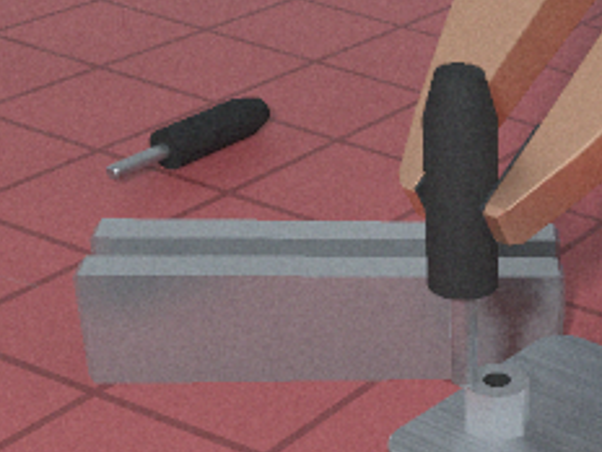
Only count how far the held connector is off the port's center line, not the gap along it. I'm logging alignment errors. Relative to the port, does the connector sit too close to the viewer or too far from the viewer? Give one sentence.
It sits too close to the viewer.
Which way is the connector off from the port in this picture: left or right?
left
